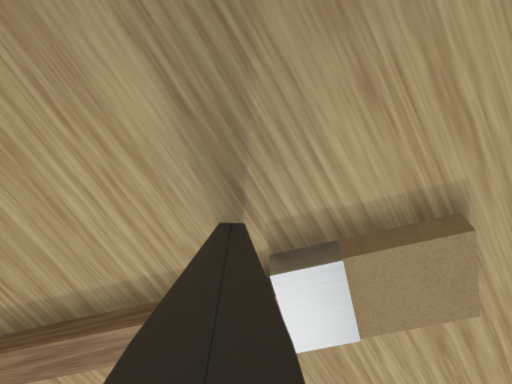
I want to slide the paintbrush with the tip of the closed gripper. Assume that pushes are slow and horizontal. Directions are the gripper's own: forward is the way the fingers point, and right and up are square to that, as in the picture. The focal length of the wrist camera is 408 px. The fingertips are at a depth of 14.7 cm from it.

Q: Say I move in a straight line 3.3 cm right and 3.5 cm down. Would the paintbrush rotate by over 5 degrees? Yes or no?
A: Yes

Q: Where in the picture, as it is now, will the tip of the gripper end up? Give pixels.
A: [317, 310]
